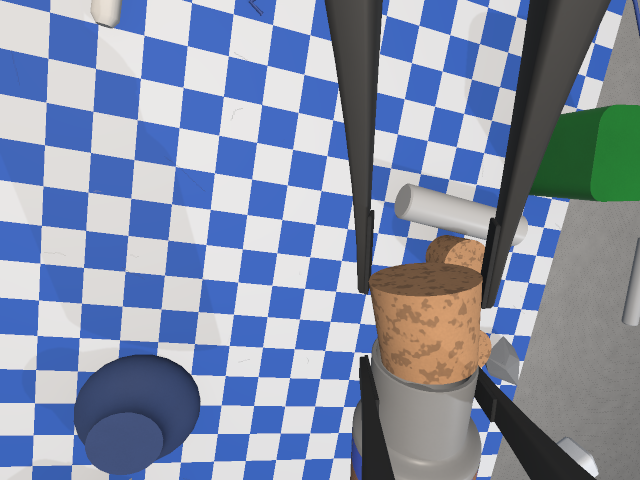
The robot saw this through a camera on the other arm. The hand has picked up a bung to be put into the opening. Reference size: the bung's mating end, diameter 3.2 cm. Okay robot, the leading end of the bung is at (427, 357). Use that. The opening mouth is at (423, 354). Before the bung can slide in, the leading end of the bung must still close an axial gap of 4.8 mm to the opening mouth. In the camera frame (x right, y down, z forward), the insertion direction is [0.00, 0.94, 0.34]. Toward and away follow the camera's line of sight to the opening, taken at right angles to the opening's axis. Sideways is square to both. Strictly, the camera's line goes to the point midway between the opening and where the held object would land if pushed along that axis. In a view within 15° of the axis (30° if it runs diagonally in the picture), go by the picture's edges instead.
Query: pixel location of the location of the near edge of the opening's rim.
(419, 387)
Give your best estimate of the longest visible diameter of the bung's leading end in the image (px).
97 px
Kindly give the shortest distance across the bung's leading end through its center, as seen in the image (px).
48 px
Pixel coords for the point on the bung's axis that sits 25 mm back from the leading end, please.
(423, 284)
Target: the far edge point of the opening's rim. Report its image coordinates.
(426, 329)
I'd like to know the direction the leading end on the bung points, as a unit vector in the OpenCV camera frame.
[0.11, 0.98, 0.18]
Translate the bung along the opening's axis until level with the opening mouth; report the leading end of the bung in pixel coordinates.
(426, 368)
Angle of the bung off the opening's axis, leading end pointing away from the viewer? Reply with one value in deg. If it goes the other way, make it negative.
-7
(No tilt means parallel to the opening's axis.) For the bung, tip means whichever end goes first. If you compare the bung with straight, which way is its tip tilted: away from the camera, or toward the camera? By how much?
Toward the camera, 7 degrees
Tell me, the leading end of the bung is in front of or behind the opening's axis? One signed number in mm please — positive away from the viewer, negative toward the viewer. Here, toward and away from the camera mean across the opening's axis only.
-7.1
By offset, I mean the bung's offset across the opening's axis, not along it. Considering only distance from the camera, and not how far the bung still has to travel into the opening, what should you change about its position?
Move it farther from the camera
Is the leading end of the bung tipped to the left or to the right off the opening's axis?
right
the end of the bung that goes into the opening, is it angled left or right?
right
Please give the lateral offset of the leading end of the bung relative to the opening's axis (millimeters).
7.3 mm
